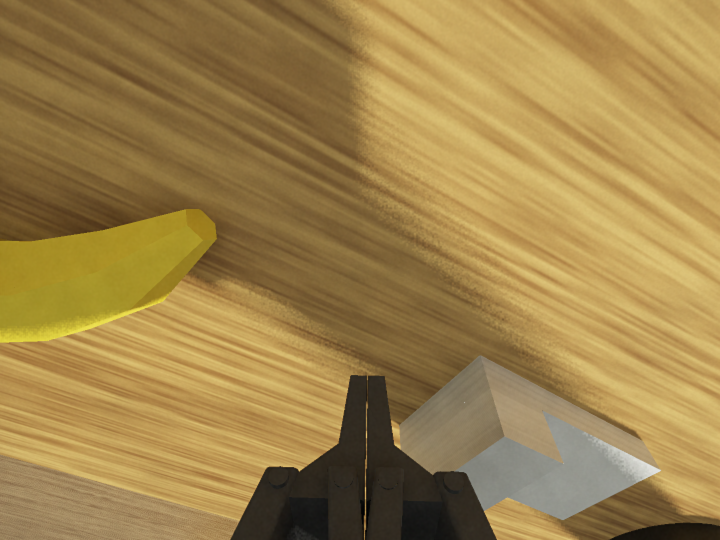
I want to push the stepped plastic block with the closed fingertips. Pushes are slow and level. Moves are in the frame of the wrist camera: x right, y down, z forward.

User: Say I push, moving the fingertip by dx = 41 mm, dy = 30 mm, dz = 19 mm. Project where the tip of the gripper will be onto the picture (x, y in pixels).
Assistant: (477, 465)

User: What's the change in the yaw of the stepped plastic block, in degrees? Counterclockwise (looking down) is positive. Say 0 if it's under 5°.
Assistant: 0

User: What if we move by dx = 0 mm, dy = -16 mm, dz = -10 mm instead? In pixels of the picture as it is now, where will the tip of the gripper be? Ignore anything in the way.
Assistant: (367, 357)

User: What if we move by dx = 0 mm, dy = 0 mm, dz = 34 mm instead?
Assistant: (365, 373)

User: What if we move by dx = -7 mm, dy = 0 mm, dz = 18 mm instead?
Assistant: (346, 384)

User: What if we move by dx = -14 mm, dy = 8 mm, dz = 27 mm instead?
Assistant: (329, 398)

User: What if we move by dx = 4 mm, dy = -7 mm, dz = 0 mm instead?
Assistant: (378, 377)

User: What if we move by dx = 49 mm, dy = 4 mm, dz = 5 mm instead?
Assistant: (515, 408)

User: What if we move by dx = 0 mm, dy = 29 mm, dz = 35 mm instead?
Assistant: (365, 442)

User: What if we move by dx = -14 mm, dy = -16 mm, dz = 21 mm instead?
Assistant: (328, 339)
